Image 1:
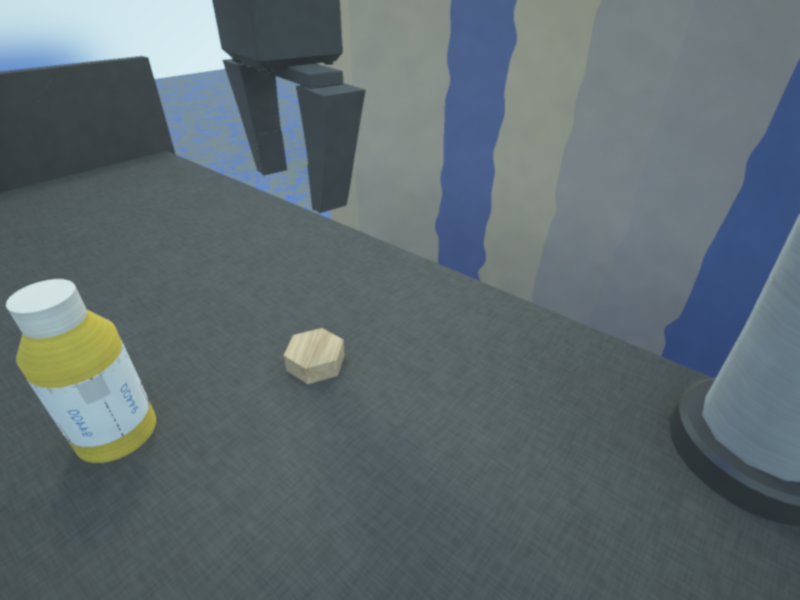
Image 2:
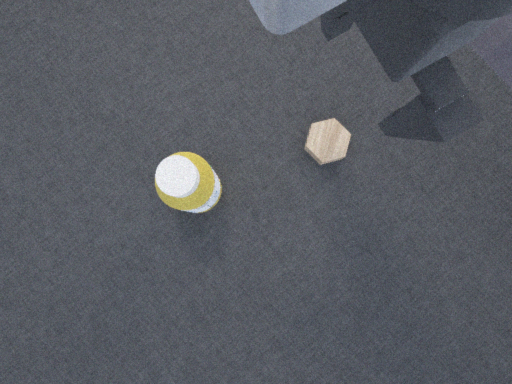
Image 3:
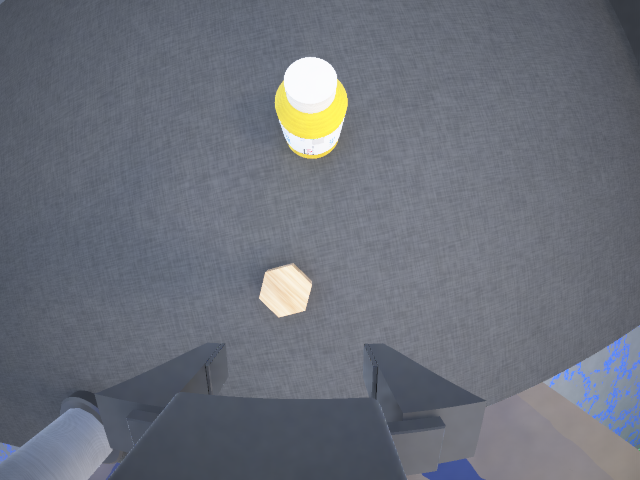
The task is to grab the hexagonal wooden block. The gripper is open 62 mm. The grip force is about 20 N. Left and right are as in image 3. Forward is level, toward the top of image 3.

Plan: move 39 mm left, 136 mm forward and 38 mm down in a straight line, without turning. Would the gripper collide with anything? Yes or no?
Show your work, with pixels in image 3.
Path of the gripper's tip: (294, 361) to (231, 95)
Height above the table: 126 mm to 88 mm
After 124 mm, a finger hits the bottle at (311, 106).
Answer: Yes
